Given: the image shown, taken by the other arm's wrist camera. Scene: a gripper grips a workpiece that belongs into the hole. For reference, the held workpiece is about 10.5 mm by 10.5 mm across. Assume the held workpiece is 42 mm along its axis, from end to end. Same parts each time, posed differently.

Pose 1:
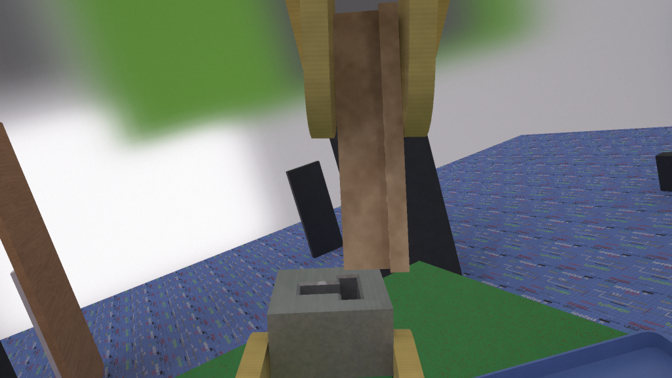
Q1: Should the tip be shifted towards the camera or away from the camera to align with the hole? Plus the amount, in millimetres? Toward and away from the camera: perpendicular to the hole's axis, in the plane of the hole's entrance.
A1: away, 6.4 mm

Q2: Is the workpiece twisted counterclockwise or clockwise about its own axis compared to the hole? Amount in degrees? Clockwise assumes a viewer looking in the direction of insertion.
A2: clockwise, 6 degrees

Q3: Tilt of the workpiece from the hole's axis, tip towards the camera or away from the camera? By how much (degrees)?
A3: towards, 9 degrees

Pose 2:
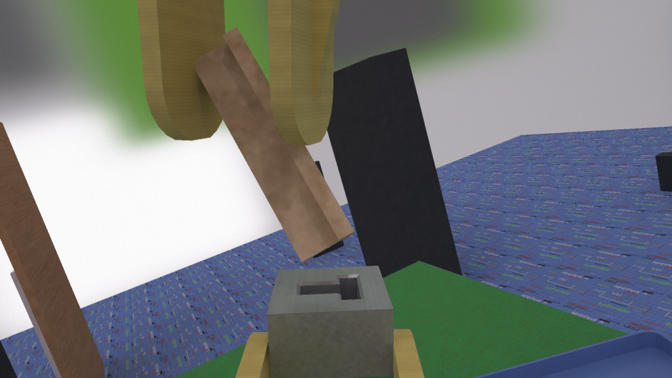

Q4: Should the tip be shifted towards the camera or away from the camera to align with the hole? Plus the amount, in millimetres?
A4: away, 1.9 mm

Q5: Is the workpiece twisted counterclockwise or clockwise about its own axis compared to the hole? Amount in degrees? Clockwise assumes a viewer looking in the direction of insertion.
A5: counterclockwise, 1 degree

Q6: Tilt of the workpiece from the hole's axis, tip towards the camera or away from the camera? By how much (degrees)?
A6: towards, 20 degrees
